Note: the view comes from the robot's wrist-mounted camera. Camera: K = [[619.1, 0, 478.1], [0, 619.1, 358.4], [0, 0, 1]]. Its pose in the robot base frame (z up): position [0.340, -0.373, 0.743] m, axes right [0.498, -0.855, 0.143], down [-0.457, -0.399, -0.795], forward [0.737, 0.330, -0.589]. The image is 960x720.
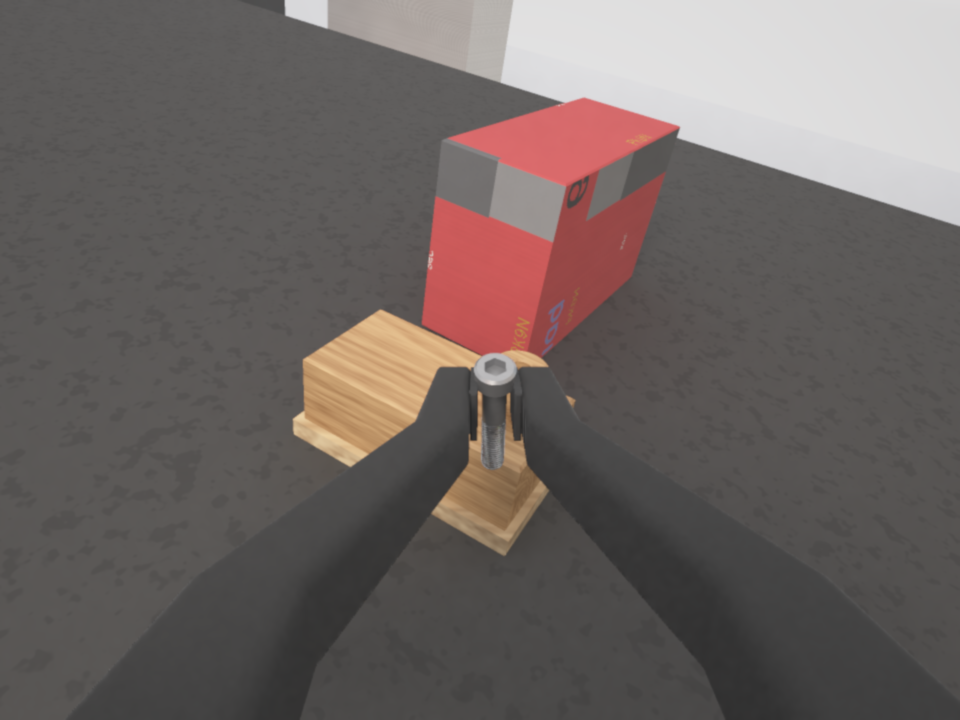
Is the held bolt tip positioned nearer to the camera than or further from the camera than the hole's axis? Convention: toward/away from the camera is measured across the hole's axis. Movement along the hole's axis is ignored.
Nearer
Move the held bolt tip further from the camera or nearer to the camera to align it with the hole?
Further
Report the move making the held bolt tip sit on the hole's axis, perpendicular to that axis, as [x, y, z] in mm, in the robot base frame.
[35.6, 10.7, 0.0]
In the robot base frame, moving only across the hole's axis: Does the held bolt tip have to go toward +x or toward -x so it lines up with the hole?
+x
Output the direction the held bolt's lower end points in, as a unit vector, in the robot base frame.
[0.24, -0.02, -0.97]
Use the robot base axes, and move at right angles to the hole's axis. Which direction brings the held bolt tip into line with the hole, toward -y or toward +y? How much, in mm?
+y, 10.7 mm
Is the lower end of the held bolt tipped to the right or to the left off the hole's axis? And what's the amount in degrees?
Right, 5.9 deg
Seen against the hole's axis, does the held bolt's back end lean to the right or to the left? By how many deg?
Left, 5.9 deg
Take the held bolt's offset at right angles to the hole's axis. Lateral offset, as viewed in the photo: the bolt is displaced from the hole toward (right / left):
Left
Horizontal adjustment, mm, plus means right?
1.8 mm
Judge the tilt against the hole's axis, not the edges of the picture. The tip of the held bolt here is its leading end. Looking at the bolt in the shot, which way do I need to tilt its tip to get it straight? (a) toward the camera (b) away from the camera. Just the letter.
a
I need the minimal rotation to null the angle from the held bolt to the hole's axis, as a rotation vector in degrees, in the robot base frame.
[1, 14, 0]
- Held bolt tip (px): [492, 460]
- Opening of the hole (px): [521, 366]
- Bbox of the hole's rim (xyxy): [510, 359, 533, 374]
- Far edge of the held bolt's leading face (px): [494, 451]
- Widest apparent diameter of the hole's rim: 24 px
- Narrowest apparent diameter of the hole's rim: 14 px
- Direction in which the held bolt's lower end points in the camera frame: [0.00, 0.67, 0.74]
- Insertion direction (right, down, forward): [-0.14, 0.80, 0.59]
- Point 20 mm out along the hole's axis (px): [536, 303]
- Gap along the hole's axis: 0.7 mm
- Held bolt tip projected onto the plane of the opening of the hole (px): [491, 463]
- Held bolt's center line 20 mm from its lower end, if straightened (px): [508, 390]
